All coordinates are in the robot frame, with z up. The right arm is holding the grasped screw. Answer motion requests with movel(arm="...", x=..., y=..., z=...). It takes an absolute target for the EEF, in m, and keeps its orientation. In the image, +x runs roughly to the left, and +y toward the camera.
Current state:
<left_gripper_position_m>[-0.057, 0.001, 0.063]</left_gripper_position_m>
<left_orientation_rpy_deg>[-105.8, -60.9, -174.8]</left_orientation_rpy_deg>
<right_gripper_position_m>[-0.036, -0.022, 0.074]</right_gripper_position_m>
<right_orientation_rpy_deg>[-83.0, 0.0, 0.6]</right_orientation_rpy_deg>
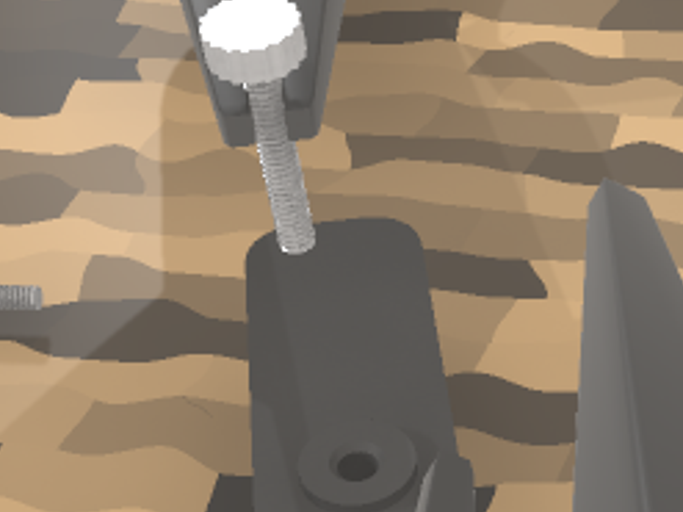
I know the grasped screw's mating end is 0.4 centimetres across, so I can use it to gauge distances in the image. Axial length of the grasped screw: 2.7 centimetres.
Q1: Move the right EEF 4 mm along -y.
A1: movel(arm="right", x=-0.036, y=-0.026, z=0.074)
